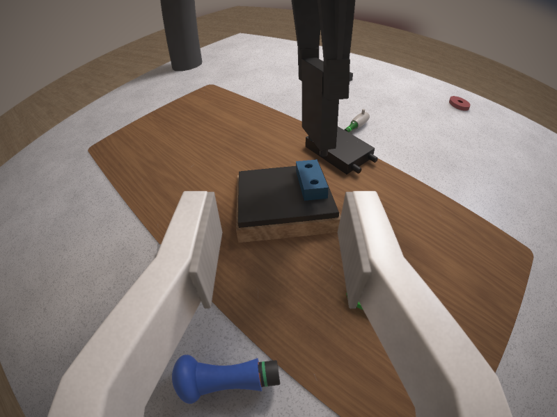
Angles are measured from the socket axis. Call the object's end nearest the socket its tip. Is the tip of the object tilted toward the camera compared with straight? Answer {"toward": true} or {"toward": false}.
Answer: {"toward": false}
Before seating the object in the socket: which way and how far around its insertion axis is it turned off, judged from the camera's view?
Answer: counterclockwise 9.2°
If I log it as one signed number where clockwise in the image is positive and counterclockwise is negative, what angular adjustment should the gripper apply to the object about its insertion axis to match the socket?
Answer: 9.2°
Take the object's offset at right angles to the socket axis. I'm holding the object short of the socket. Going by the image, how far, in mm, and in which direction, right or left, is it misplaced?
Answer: 5.6 mm, right
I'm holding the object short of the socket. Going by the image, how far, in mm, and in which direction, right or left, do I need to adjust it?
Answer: 5.6 mm, left
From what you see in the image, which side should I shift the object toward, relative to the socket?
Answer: The left
